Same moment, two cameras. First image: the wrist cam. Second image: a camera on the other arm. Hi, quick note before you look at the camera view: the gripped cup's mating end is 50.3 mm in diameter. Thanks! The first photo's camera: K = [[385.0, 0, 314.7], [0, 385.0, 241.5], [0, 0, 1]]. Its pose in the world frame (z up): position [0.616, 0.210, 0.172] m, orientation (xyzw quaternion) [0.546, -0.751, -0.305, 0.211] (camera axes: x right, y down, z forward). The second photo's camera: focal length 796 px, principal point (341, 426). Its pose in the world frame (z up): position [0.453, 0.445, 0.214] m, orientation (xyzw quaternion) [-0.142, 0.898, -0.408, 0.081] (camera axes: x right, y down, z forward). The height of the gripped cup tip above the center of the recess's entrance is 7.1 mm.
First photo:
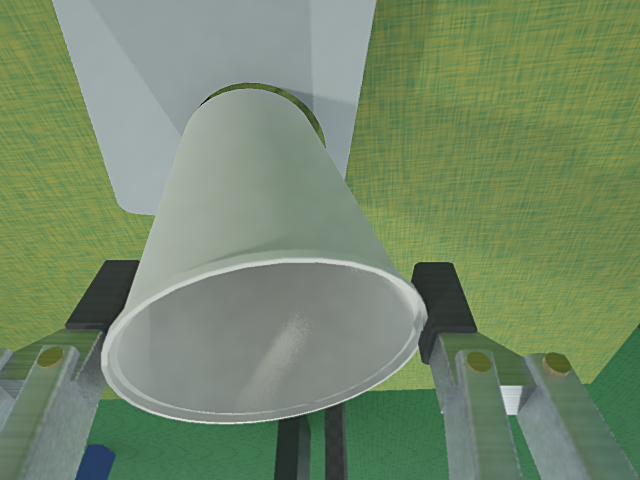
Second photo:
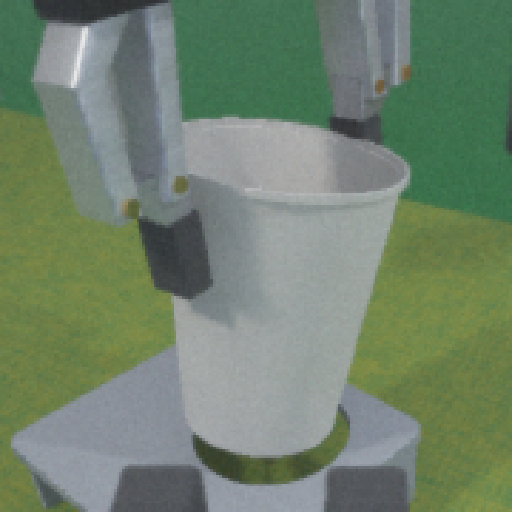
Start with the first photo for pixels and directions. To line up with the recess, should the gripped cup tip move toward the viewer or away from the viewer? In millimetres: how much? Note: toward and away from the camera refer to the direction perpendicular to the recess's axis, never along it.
away, 2.5 mm
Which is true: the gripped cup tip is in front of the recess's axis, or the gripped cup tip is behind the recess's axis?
in front
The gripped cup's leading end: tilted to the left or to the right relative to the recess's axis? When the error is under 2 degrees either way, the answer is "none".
left
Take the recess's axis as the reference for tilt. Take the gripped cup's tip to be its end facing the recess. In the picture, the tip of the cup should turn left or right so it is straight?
right
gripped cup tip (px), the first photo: (251, 152)
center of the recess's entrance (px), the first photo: (258, 150)
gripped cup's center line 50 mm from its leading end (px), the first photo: (262, 247)
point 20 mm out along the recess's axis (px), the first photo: (251, 179)
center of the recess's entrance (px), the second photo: (271, 429)
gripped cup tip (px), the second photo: (259, 412)
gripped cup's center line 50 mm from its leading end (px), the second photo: (271, 275)
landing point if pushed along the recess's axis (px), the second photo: (261, 428)
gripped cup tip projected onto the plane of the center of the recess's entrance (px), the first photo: (253, 143)
